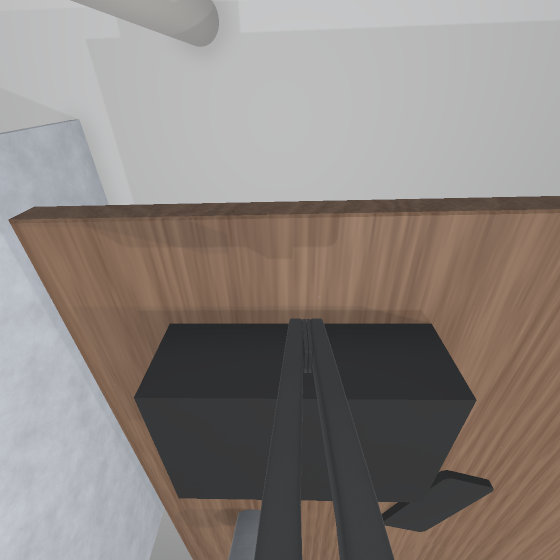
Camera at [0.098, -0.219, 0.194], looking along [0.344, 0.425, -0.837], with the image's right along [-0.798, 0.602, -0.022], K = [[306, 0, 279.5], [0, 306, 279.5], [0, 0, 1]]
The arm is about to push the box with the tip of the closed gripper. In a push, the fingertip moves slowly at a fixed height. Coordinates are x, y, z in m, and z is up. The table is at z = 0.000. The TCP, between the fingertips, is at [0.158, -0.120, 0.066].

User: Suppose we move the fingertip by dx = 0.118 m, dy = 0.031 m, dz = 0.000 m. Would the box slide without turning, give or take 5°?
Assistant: No.
